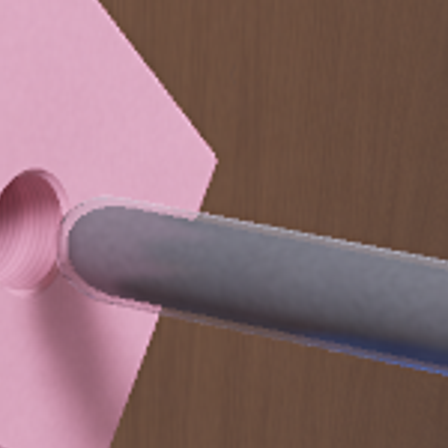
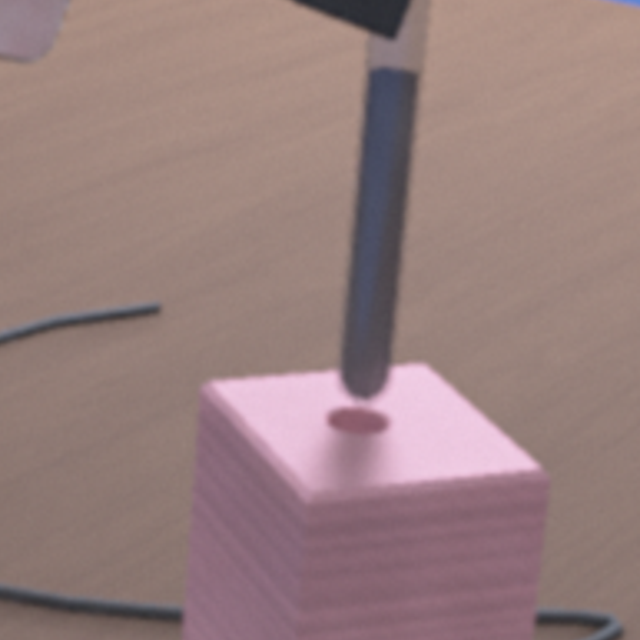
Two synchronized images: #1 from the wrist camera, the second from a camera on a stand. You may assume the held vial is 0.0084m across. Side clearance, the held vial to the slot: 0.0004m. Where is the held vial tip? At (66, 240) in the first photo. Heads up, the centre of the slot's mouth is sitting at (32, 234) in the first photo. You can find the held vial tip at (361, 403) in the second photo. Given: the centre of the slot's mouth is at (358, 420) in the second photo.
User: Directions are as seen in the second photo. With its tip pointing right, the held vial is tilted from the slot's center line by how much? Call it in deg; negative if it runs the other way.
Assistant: 0
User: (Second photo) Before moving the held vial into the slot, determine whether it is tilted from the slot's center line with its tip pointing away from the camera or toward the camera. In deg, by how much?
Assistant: Toward, 2°
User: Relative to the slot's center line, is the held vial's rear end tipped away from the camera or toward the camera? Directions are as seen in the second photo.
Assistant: Away
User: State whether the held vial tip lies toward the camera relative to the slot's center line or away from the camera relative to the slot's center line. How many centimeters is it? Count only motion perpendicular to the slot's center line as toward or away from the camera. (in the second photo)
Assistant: Toward, 0.01 cm
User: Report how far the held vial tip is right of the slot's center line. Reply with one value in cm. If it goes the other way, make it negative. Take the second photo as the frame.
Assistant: 0.03
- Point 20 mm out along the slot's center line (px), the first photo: (264, 290)
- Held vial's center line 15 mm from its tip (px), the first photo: (238, 275)
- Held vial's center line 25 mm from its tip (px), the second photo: (377, 239)
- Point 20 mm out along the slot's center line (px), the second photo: (369, 292)
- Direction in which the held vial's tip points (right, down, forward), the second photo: [-0.10, 0.95, 0.28]
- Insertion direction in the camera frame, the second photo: [-0.09, 0.94, 0.32]
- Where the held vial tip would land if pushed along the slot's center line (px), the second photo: (360, 420)
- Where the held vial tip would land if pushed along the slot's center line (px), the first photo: (34, 233)
